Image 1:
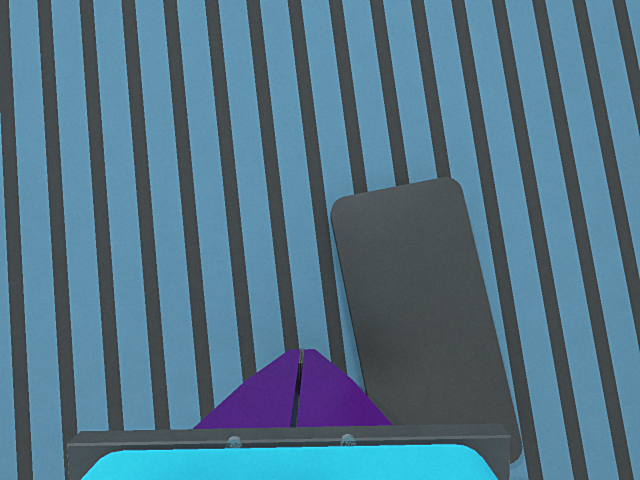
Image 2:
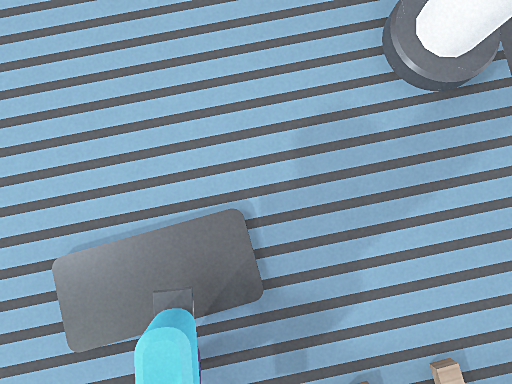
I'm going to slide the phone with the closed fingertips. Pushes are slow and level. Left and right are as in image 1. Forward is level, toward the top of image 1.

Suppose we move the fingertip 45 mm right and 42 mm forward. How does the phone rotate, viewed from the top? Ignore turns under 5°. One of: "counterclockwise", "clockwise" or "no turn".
clockwise
